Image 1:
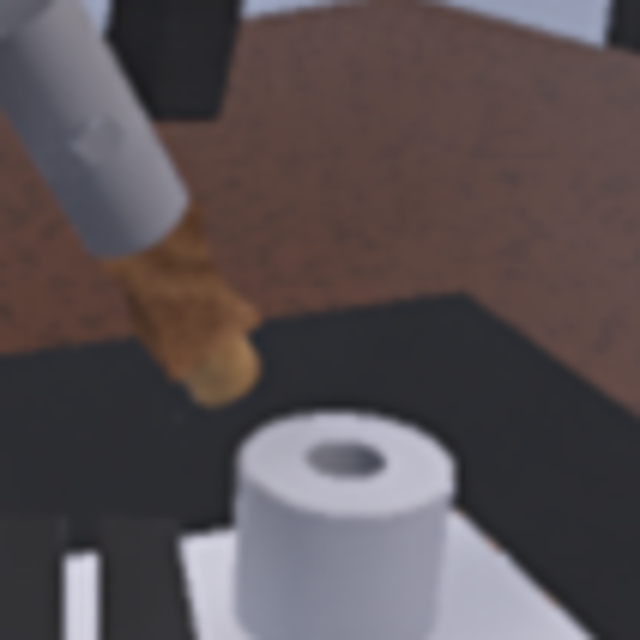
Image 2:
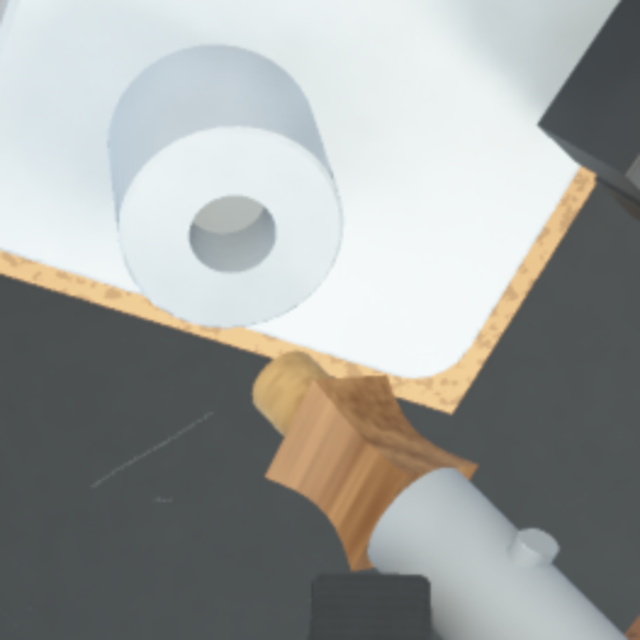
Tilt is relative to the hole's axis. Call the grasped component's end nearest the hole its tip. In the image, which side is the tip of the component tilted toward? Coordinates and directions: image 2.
Left
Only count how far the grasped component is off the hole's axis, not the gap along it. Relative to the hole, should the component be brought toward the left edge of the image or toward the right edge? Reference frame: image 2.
It should be brought toward the left edge.
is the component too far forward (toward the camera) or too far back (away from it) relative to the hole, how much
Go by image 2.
too far back, 12.0 mm
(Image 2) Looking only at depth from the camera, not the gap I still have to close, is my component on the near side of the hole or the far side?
It's on the far side.
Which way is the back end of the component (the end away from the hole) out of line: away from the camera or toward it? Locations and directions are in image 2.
Away from the camera
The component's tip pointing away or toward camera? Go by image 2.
toward
